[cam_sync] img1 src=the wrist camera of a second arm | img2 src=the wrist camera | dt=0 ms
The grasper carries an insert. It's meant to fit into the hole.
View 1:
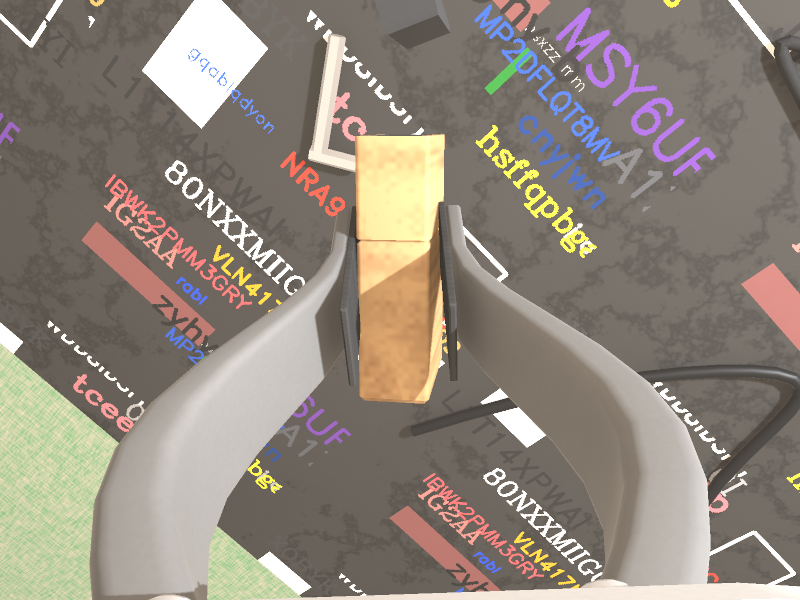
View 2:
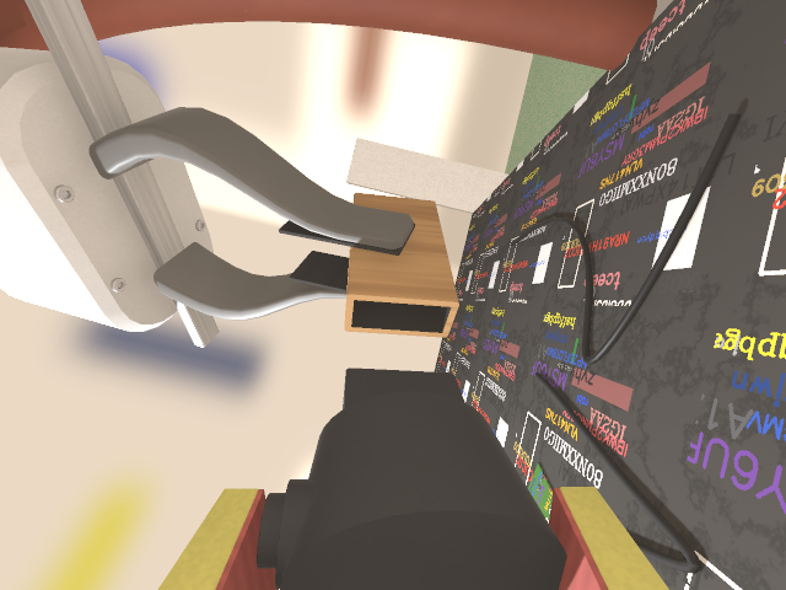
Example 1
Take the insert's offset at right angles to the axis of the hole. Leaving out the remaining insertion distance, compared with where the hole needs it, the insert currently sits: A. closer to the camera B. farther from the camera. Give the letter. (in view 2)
B
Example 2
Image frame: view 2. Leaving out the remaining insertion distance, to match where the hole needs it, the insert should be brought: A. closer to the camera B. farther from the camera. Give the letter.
A
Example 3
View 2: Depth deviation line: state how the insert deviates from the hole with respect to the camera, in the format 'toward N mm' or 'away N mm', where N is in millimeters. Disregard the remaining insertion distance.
away 3.4 mm
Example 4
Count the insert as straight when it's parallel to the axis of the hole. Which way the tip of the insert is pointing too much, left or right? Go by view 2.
It points too much to the left.
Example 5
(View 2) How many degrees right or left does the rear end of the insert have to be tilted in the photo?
4° left.
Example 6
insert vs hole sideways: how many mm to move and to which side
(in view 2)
1.7 mm, right
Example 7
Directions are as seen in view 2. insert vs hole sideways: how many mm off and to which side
1.7 mm, left
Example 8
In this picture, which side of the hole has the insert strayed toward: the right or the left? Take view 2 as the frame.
It has strayed toward the left.
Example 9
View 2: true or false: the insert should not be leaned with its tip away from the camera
true
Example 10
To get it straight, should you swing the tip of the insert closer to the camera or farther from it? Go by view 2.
closer
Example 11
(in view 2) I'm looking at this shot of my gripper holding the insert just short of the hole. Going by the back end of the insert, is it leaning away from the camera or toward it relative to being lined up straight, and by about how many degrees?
Toward the camera, 19°
